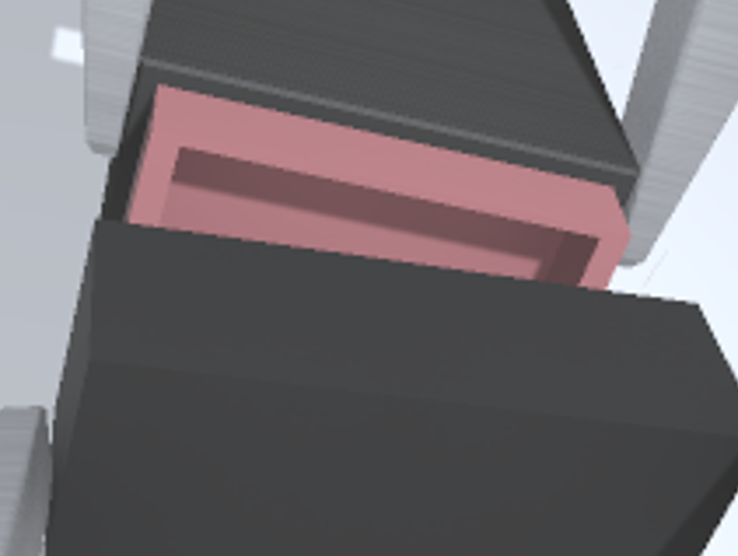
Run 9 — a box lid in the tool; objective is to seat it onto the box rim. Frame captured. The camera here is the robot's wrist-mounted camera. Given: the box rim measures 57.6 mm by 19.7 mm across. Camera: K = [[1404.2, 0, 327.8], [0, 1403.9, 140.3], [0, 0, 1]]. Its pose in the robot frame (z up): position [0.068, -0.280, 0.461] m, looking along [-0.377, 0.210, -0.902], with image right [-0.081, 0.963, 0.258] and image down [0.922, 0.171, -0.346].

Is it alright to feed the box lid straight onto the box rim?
No. Swing the box lid's back end 4 degrees left and 3 degrees to the near side, pivoting on its leading end. Shift the box lid 0.9 mm right and 2.9 mm to the far side. Then slide it straight on.
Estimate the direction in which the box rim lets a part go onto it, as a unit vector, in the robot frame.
[-0.80, 0.05, -0.60]
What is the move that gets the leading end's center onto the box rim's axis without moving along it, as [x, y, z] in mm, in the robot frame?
[1.5, 1.8, -1.8]
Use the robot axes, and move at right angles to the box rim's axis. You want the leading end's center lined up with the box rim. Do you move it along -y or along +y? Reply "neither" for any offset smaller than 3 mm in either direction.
neither
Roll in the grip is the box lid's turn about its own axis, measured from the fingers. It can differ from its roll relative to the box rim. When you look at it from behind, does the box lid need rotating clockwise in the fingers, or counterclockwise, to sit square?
counterclockwise
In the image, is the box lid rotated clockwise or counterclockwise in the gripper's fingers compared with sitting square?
clockwise
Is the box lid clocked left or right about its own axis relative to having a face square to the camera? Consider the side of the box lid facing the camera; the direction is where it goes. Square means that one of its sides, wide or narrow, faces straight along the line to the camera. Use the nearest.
right
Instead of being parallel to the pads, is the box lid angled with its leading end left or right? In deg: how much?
5 degrees left
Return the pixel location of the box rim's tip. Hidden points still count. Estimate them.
(374,252)
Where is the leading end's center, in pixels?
(377,354)
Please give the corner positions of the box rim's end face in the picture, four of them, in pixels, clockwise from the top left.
(151,130), (631,236), (571,361), (116,270)
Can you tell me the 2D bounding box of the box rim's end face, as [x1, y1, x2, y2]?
[116, 130, 631, 361]
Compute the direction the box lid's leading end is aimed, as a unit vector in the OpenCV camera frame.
[-0.11, -0.55, 0.83]
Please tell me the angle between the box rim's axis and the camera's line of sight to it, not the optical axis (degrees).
36
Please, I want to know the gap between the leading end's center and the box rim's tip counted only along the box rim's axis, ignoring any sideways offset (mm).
21.7
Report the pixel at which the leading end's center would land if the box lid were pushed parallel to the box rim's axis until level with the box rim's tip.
(364,234)
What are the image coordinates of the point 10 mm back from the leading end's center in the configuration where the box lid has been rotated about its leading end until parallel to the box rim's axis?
(384,421)
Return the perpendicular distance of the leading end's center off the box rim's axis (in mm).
3.0
